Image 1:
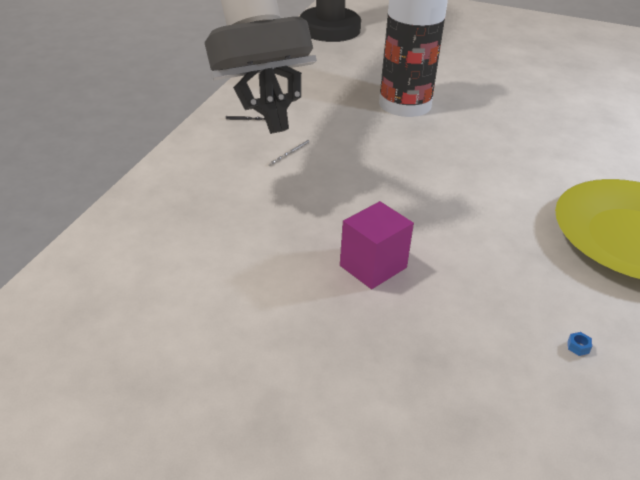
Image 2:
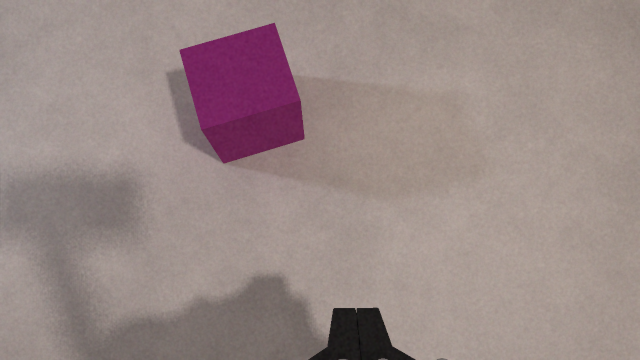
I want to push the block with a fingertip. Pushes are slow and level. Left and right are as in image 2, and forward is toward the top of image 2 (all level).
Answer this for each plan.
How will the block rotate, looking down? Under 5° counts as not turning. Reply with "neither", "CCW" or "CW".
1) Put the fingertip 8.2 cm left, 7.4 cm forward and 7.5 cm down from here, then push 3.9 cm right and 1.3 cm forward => CCW
